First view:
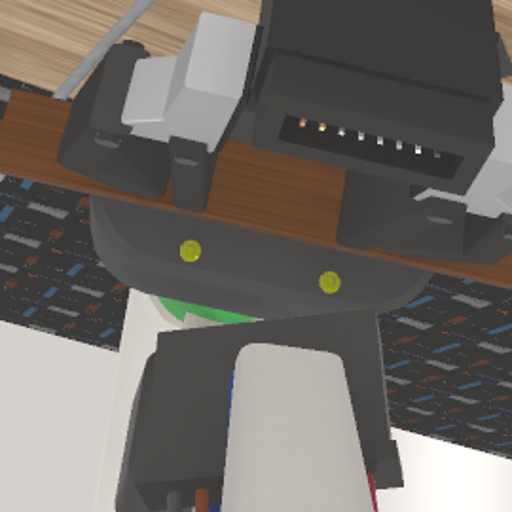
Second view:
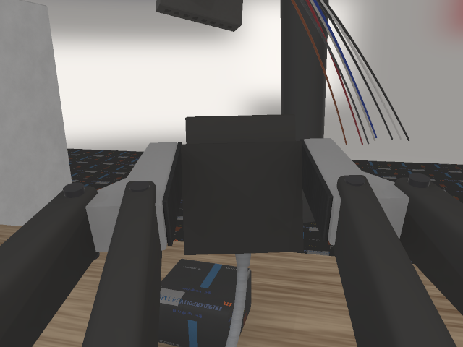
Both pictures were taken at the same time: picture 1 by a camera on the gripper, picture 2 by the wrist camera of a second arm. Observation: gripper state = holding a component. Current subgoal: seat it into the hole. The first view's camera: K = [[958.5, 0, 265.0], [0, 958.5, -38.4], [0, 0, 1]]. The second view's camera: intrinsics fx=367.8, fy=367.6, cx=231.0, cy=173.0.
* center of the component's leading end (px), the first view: (269, 331)
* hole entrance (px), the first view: (370, 148)
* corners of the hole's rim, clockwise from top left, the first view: (286, 114), (465, 156), (451, 180), (276, 139)
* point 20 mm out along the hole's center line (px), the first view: (367, 265)
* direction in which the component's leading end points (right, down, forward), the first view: [0.00, -0.57, 0.82]
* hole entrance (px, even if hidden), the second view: (239, 117)
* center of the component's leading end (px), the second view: (199, 19)
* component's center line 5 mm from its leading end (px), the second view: (200, 4)
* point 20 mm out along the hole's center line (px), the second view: (238, 55)
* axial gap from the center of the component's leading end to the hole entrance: 31.1 mm
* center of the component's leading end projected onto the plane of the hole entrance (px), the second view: (202, 117)
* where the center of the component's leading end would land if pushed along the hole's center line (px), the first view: (289, 138)
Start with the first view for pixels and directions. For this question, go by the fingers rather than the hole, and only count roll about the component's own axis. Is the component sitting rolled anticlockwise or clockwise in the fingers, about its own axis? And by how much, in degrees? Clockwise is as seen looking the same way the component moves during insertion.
anticlockwise, 24.0°
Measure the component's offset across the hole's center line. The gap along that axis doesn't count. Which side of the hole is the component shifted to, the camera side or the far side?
The camera side, 0.8 mm.
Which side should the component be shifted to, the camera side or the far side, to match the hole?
The far side, 0.8 mm.
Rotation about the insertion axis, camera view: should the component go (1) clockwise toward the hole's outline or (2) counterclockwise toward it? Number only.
1
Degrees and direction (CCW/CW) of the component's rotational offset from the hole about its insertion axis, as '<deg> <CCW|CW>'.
24.0 CCW
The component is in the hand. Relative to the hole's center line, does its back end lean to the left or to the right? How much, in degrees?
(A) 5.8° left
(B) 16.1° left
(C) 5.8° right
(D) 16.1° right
C
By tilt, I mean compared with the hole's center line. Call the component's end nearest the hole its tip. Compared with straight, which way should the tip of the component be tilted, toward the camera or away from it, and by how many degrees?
Toward the camera, 4.5°
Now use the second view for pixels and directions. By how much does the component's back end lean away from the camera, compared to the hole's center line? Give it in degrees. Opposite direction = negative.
5.7
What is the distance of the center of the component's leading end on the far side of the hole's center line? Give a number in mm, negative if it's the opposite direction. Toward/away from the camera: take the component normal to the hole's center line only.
-1.9
